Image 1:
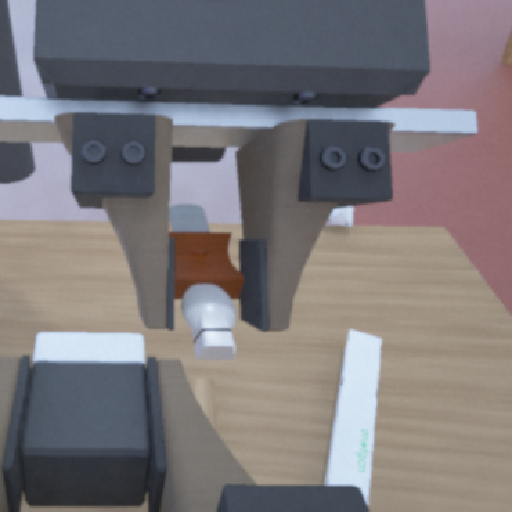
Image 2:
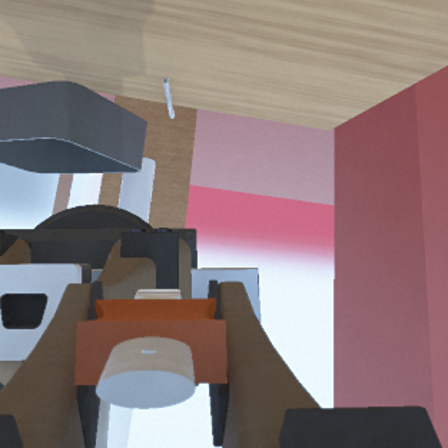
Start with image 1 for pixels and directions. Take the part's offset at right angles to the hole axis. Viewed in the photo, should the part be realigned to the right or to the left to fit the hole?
Left
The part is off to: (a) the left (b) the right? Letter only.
b
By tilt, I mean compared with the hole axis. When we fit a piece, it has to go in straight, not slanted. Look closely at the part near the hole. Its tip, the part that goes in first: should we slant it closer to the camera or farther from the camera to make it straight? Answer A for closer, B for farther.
A
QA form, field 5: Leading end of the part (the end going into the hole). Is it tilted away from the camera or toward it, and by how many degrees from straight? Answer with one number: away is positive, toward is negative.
6°
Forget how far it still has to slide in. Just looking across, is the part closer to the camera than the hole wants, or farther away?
farther away
